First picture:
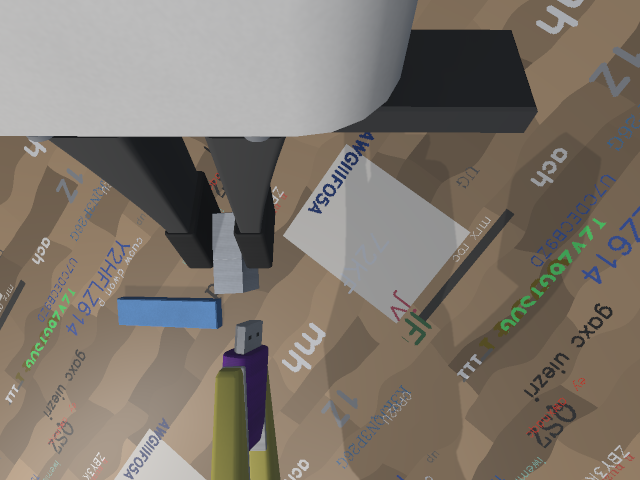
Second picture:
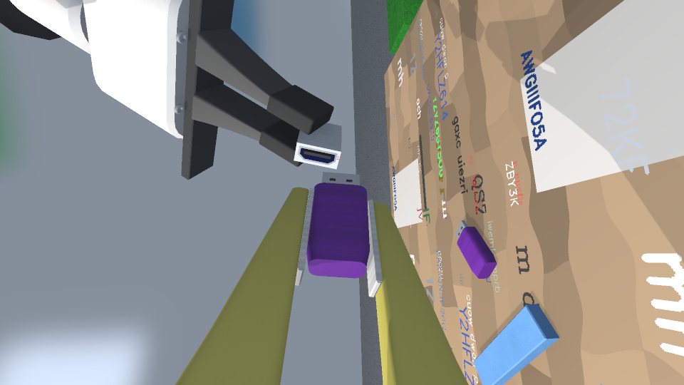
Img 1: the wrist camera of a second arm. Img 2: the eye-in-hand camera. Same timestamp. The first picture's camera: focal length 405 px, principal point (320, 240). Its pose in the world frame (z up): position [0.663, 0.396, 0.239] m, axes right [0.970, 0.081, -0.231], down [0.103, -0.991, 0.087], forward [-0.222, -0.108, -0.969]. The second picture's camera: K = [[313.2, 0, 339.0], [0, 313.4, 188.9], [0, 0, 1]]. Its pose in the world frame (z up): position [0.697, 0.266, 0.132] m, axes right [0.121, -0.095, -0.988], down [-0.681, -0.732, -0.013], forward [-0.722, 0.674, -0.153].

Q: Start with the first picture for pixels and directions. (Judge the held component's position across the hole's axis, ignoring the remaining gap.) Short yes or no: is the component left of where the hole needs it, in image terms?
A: No
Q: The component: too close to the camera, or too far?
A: Too far
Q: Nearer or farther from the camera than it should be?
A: farther
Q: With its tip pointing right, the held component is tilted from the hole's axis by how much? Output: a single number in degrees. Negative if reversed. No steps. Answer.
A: 6
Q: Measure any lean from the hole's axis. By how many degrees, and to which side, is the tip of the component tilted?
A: 6° to the right
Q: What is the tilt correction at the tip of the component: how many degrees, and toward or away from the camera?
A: 2° away from the camera
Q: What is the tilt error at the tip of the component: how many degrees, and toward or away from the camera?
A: 2° toward the camera
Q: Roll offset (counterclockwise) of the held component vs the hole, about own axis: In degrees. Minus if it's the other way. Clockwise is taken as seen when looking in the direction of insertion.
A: 9
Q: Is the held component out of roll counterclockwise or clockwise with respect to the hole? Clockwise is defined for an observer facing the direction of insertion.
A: counterclockwise
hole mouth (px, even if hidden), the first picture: (238, 291)
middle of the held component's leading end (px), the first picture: (248, 322)
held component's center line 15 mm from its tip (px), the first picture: (245, 367)
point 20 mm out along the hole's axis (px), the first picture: (241, 355)
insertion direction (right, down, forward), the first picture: [-0.05, -1.00, 0.05]
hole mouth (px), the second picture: (317, 156)
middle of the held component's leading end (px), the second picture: (340, 177)
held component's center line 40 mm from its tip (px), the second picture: (337, 266)
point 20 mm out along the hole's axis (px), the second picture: (313, 184)
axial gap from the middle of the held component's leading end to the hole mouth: 11.4 mm
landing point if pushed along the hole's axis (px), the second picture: (341, 161)
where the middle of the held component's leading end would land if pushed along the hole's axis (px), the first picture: (247, 288)
